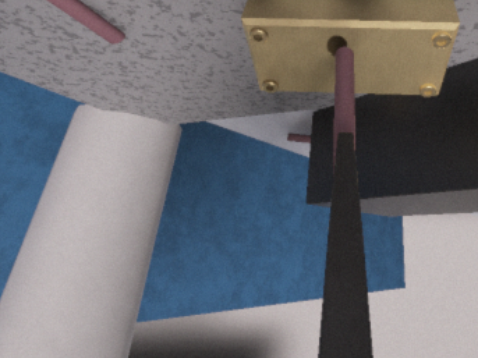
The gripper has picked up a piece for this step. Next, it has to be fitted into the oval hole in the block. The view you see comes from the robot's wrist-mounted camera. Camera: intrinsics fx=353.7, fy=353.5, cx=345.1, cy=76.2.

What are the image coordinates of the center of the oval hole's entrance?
(337, 46)

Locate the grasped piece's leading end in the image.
(344, 54)

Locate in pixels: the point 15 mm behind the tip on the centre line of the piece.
(344, 91)

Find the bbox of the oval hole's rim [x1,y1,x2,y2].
[327, 36, 347, 56]

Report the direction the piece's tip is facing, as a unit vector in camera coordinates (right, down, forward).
[0.00, -0.83, 0.56]

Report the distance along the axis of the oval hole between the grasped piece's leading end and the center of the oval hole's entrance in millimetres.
3.9 mm

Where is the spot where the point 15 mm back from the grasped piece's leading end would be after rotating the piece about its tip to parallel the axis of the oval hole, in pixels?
(343, 87)

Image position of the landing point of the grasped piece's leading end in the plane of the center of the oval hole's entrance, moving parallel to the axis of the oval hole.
(345, 46)

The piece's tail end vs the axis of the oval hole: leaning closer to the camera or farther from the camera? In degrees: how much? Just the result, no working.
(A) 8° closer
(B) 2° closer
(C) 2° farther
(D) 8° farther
D

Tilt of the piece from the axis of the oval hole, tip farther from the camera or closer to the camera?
closer

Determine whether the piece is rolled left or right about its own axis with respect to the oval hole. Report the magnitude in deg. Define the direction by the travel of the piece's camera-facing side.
0°

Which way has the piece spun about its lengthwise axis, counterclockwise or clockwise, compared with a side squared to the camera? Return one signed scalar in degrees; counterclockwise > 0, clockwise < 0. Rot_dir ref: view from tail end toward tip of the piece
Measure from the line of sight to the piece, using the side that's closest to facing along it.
0

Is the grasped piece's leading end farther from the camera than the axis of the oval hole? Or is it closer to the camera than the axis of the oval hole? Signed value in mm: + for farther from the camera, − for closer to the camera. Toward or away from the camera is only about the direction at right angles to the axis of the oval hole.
-0.3

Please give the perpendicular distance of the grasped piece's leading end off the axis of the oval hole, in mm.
2.8
